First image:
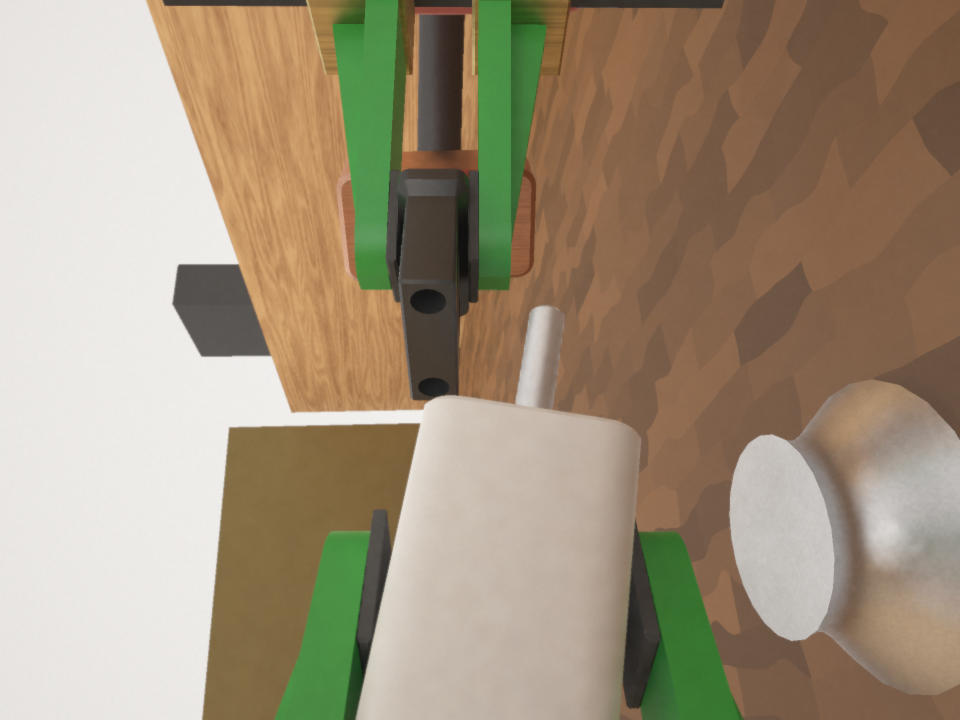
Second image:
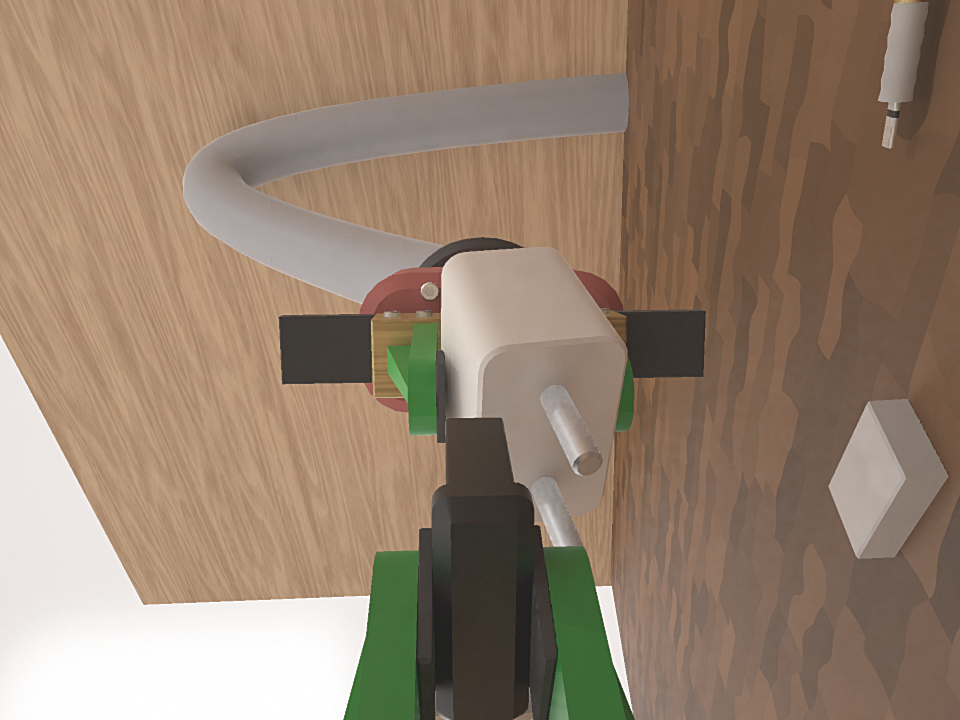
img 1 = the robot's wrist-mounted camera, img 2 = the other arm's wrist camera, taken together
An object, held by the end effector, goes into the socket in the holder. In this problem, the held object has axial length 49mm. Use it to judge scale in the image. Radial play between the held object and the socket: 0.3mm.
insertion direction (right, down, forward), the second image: [0.05, 0.34, -0.94]
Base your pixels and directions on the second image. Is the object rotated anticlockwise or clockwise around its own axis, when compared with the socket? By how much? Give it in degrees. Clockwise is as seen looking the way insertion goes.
0°
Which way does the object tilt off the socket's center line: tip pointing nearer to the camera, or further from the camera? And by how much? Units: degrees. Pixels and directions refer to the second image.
15° further
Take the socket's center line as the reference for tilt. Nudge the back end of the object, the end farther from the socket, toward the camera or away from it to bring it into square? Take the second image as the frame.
Away from it
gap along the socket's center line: 3 mm
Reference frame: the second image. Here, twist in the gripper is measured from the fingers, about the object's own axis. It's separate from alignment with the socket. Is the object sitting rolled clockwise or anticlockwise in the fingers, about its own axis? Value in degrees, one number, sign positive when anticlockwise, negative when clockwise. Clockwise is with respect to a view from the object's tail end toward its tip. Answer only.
1
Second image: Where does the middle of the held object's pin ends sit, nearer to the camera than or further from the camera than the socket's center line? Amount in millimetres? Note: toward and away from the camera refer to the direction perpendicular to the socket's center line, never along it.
7 mm further
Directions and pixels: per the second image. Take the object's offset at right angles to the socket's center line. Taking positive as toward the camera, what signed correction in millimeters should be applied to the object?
+7 mm
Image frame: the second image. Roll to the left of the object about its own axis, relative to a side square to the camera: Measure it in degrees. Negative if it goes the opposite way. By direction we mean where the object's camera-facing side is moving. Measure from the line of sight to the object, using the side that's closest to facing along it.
-23
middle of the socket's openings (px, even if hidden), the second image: (474, 505)
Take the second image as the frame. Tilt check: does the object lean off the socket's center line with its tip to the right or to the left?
right
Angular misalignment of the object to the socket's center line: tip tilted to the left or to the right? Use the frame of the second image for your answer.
right
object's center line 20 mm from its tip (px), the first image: (521, 487)
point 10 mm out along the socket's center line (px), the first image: (428, 404)
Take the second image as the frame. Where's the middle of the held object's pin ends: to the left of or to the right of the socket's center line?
right
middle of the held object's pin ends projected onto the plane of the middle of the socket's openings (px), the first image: (541, 327)
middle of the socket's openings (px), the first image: (431, 347)
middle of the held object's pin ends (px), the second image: (581, 515)
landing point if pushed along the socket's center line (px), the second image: (585, 529)
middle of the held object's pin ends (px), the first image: (542, 346)
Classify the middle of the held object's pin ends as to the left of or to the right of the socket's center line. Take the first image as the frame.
right
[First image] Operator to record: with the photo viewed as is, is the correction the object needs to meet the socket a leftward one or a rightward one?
Leftward
